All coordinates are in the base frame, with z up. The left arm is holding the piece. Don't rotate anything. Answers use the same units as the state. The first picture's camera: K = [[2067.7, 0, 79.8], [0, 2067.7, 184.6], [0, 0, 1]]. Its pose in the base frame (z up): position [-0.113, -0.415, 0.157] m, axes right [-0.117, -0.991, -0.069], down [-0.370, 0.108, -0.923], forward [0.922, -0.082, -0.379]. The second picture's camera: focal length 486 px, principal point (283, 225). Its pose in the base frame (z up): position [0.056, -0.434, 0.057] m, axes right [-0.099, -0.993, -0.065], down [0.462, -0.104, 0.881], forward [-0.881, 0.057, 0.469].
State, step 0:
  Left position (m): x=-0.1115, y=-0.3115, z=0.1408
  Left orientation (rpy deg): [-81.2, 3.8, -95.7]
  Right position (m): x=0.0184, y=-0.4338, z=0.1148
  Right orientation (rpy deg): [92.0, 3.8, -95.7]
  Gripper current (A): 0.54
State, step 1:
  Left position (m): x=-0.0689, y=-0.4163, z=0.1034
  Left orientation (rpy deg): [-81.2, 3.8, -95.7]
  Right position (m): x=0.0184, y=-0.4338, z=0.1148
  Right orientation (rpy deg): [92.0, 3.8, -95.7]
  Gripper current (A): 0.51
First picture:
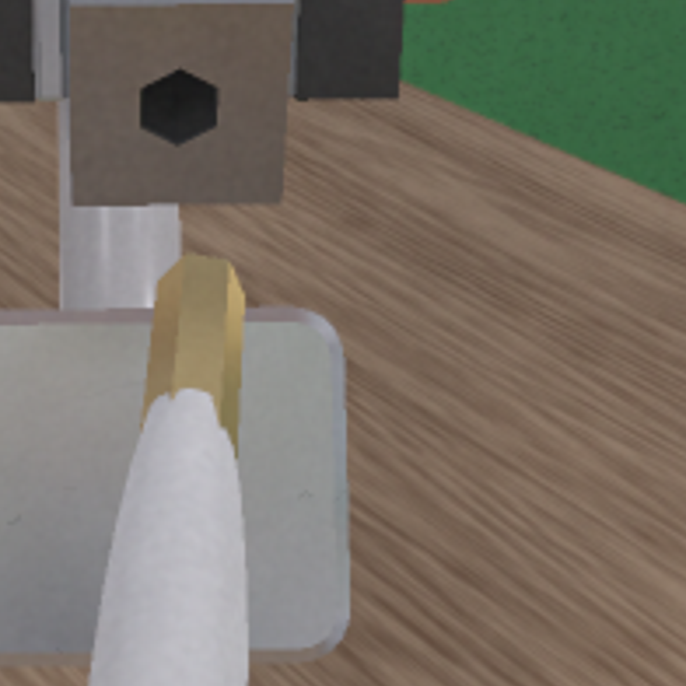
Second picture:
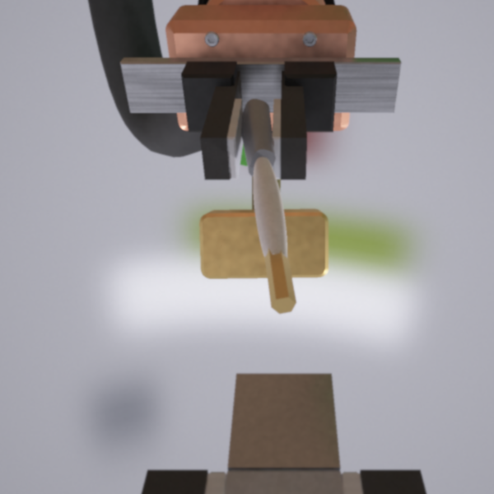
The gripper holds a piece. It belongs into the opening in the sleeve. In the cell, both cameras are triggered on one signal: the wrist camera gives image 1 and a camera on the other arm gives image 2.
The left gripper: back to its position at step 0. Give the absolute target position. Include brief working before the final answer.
Now at x=-0.0689, y=-0.4163, z=0.1034
Move by x=-0.0426, y=0.1048, z=0.0374
x: -0.0689 - 0.0426 = -0.1115
y: -0.4163 + 0.1048 = -0.3115
z: 0.1034 + 0.0374 = 0.1408
=> x=-0.1115, y=-0.3115, z=0.1408
